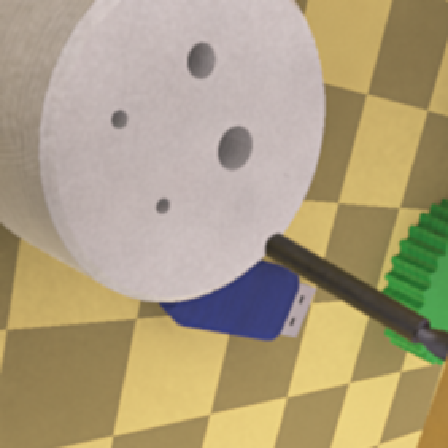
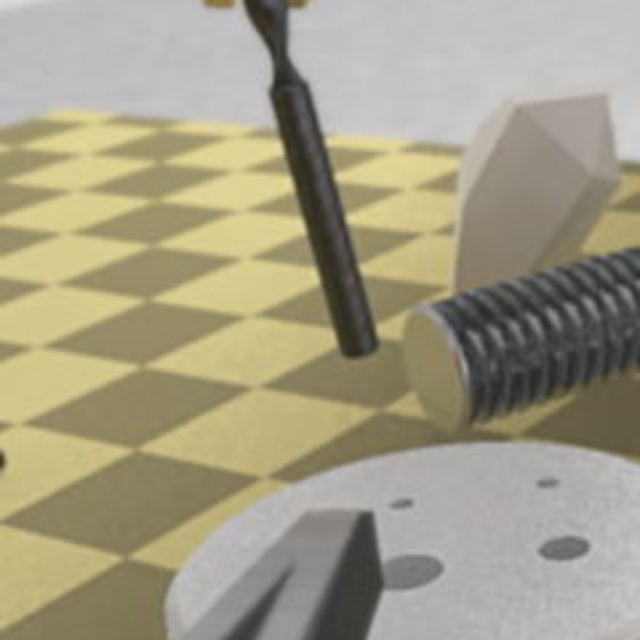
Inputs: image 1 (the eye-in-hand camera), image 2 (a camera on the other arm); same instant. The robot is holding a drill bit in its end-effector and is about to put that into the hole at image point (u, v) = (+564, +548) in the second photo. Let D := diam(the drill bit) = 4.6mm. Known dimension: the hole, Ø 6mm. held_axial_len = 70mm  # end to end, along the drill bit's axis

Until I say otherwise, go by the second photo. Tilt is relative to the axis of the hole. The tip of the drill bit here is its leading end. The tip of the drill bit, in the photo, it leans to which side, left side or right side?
right
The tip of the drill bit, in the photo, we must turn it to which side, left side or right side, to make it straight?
left
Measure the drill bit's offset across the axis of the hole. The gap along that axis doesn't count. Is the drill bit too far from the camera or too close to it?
Too far from the camera, by 13.7 mm.
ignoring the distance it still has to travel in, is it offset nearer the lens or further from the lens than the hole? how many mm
further from the lens, 13.7 mm
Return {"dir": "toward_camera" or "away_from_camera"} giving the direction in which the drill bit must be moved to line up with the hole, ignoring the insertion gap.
{"dir": "toward_camera"}
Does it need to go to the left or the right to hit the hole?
right
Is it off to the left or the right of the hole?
left
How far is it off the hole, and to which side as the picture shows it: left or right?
19.8 mm to the left
